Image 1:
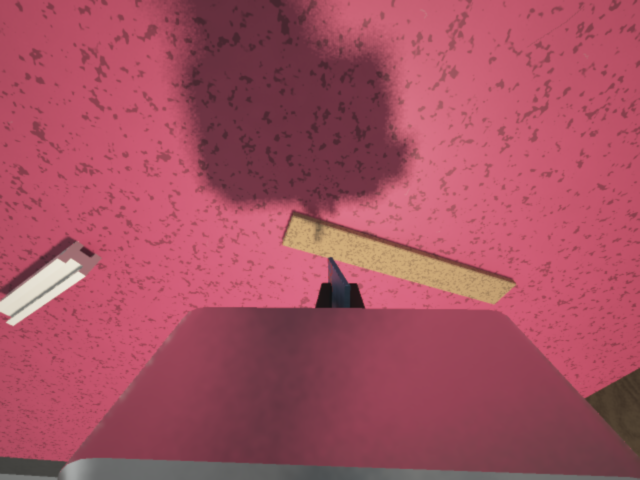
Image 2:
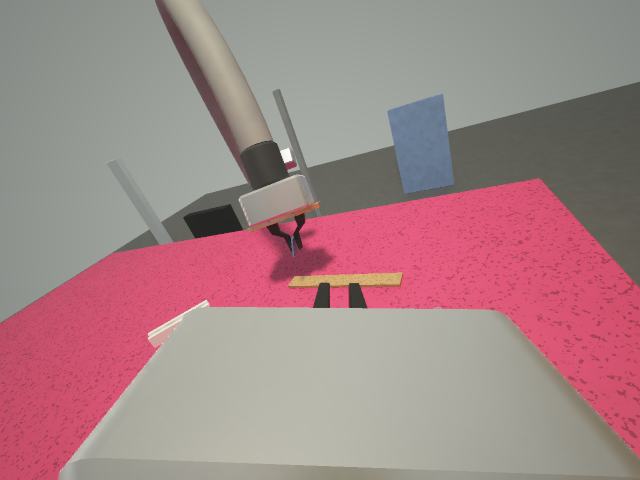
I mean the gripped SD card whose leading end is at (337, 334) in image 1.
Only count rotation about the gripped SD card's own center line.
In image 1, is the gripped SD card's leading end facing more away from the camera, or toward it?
away

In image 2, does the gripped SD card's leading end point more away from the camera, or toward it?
toward

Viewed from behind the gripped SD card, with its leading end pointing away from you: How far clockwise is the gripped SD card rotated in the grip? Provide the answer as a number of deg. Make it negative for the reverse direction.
-16

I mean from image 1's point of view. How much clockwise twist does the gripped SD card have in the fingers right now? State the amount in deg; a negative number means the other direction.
-16

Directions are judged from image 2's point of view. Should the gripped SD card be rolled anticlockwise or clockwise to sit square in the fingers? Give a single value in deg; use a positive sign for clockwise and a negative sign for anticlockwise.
-16
